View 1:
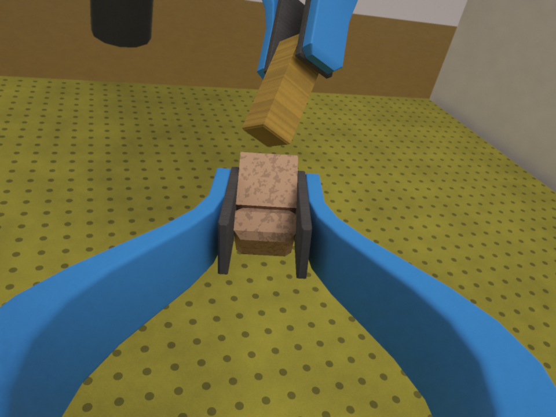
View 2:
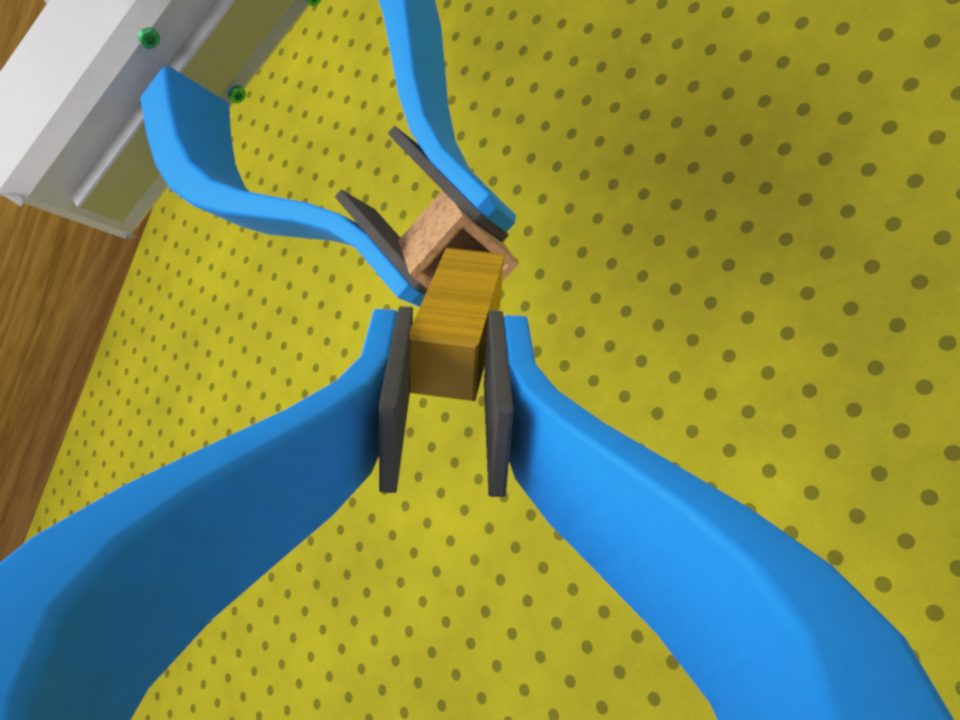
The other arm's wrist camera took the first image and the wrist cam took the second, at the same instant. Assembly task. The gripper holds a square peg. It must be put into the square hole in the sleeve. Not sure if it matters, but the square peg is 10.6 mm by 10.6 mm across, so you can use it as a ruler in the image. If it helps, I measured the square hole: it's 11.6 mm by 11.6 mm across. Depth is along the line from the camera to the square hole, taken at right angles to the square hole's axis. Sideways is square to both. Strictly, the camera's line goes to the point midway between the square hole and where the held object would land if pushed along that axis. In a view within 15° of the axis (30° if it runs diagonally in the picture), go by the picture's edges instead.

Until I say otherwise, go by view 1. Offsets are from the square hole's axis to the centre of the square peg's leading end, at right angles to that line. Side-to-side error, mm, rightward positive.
-1.4 mm
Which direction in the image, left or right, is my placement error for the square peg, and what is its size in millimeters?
Left, 1.4 mm
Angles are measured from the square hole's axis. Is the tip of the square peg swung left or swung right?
It's swung left.
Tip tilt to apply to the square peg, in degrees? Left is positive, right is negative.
-18°
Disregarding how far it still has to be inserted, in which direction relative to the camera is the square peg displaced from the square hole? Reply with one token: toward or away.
toward
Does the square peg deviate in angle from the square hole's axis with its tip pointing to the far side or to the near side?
Far side
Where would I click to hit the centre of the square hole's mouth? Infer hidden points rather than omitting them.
(268, 167)
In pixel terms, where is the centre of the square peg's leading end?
(265, 137)
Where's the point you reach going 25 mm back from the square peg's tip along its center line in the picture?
(295, 65)
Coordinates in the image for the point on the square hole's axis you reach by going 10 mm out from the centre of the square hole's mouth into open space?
(270, 137)
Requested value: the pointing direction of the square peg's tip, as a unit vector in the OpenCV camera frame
[-0.36, 0.90, -0.23]
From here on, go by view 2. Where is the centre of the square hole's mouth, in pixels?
(464, 269)
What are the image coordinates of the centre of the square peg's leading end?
(474, 276)
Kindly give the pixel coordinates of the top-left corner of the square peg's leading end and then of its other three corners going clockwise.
(449, 249), (501, 255), (498, 302), (447, 296)
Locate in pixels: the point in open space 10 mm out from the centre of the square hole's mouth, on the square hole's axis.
(474, 287)
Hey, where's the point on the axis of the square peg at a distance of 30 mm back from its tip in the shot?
(443, 364)
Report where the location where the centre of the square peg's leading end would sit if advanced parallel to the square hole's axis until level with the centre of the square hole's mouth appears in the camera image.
(465, 260)
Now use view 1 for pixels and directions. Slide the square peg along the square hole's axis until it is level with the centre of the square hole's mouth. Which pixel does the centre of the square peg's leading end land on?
(263, 165)
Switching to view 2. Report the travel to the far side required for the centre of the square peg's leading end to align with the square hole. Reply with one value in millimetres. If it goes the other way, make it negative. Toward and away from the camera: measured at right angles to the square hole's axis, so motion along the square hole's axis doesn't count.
1.6
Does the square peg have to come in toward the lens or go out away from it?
out
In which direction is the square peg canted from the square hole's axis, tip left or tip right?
Right
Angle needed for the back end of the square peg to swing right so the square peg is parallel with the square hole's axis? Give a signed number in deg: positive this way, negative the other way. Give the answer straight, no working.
20
